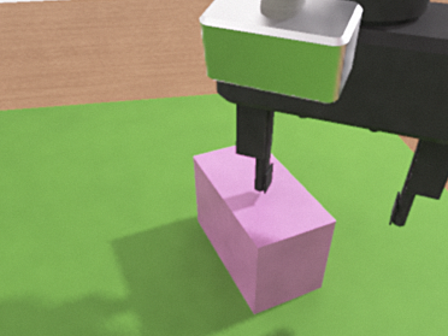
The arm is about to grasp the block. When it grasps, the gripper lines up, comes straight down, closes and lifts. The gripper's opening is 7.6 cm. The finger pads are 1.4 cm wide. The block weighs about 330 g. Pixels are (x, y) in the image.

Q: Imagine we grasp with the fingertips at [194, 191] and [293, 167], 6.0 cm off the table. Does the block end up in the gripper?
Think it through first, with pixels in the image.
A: Way in: clear.
The fingers overlap it by 0.4 cm from their tips.
Width at the pads: 5.4 cm
Once gripped, the pads press on it head-on.
Weight: about 330 g
Center of mass: [256, 220], 1.5 cm horizontally from the middle of where it's gripped
The pads can hold that.
Answer: Yes
